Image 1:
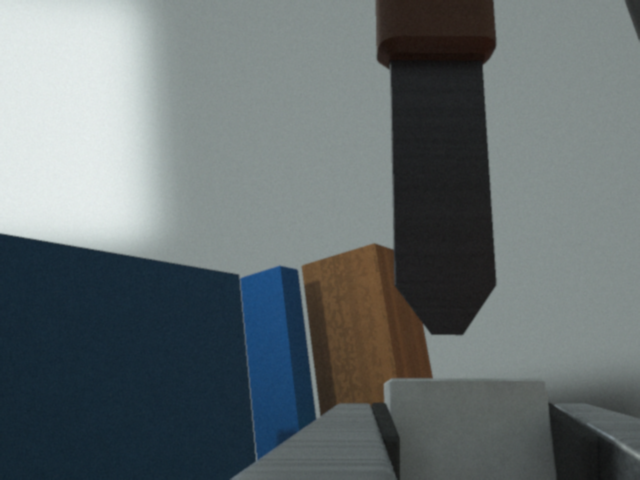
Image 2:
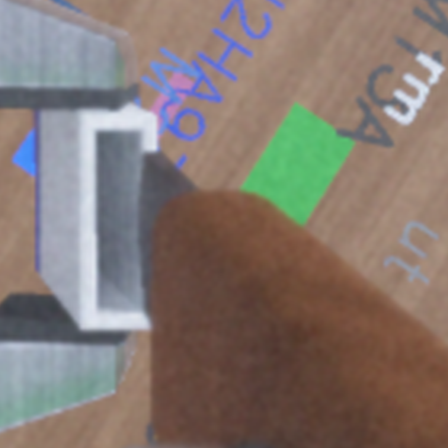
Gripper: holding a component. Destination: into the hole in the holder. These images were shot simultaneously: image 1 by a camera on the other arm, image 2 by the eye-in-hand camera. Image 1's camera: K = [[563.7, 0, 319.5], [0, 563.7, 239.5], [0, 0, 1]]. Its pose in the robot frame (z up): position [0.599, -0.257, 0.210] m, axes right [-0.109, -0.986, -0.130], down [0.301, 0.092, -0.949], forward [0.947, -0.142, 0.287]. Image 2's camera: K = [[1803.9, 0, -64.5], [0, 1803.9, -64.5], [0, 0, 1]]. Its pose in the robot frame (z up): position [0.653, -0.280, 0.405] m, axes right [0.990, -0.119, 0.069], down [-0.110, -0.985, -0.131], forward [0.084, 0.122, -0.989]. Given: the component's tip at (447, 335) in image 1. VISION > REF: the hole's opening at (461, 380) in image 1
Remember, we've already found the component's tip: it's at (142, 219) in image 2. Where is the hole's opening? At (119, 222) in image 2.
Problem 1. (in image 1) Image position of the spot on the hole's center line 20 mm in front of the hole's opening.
(451, 255)
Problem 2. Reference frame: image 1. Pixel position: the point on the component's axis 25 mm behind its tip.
(440, 185)
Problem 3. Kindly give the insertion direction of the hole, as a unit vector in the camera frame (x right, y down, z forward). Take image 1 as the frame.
[0.00, 0.95, -0.31]
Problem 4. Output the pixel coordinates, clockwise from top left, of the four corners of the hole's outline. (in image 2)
(95, 130), (142, 129), (142, 314), (95, 315)
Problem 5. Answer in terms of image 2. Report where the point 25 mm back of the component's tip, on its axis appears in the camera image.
(174, 265)
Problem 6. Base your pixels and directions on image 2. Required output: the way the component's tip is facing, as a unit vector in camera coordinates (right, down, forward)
[0.00, -0.01, 1.00]
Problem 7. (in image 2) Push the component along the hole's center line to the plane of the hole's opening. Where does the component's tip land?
(128, 209)
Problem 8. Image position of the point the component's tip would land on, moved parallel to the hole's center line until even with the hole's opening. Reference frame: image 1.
(450, 380)
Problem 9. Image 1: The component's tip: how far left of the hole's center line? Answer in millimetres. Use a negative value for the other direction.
+1.6
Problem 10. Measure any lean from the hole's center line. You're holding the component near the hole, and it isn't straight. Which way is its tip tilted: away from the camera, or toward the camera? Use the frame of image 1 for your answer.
away
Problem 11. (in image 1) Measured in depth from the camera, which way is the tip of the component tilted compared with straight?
Away from the camera
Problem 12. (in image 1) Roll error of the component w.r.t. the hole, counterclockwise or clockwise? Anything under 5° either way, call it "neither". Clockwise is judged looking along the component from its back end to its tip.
neither
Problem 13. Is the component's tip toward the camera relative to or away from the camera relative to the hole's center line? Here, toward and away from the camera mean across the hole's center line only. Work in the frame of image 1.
Away
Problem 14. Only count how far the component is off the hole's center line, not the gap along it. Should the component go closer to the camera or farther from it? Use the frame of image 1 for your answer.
Closer
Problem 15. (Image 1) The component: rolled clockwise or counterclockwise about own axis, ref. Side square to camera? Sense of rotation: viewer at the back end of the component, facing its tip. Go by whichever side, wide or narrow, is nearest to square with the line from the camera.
Counterclockwise
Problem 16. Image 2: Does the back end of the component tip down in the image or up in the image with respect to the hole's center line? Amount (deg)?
0°
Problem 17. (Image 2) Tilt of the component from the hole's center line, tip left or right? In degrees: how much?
5° right
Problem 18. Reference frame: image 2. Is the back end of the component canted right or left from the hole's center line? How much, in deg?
5° left
